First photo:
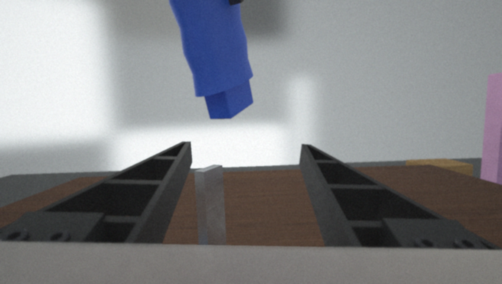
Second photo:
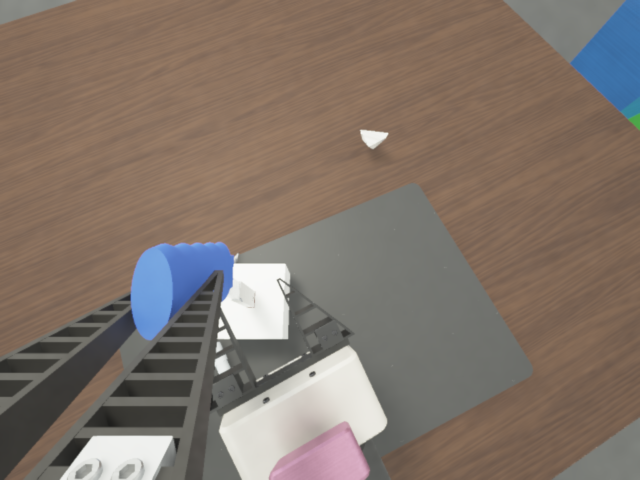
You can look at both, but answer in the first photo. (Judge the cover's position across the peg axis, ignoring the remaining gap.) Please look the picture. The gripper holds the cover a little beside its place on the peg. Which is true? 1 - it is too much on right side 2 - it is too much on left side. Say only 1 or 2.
1

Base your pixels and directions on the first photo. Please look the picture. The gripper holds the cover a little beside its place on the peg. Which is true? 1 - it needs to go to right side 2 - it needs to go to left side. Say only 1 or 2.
2

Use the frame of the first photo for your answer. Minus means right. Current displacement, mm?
-12.7 mm

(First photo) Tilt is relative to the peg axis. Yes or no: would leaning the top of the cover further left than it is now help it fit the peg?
no

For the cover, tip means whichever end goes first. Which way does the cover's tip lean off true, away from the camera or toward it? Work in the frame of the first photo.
Away

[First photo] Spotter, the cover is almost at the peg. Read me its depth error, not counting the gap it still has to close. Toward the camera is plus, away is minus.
+8.4 mm

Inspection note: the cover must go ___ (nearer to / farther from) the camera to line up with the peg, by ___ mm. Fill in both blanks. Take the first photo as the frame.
Farther from, 8.4 mm

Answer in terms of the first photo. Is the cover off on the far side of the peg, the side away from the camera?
No
